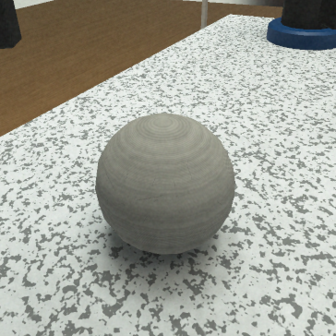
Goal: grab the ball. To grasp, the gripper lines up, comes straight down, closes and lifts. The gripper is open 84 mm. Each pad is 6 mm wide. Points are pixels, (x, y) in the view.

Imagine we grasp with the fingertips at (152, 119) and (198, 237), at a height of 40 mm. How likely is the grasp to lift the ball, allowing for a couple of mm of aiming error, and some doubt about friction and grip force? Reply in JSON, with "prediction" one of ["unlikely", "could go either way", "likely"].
{"prediction": "could go either way"}
